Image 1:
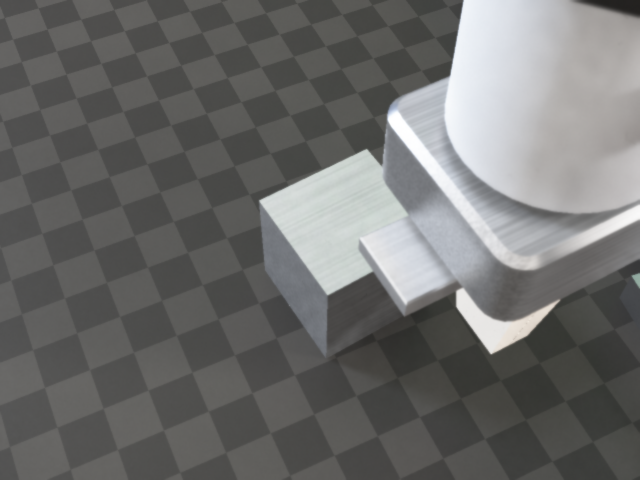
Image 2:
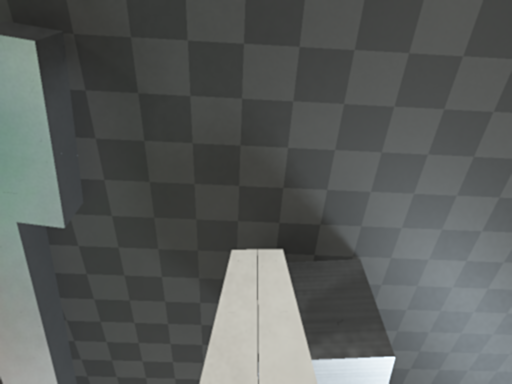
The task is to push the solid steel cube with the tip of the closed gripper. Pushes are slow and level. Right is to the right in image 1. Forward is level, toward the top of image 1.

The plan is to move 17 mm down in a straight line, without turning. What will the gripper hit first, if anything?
Nothing
